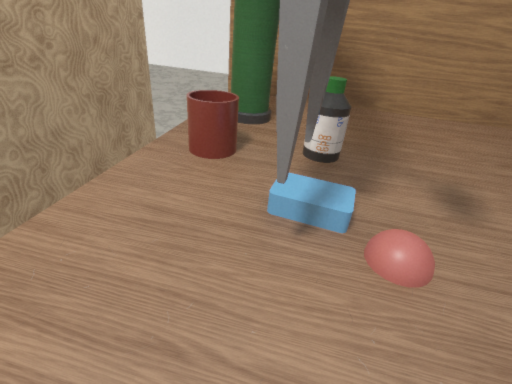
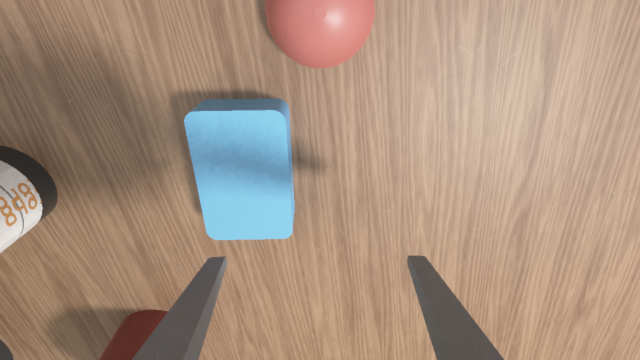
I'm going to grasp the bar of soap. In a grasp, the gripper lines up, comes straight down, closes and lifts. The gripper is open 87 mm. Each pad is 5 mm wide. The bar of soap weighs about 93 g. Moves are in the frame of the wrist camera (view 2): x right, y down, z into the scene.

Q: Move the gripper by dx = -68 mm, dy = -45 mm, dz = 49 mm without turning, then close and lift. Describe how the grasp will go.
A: A finger hits the bar of soap on the way in.

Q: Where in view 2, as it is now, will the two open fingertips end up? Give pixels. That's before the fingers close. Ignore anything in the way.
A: (139, 169) and (278, 168)

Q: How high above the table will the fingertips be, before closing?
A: 11 mm
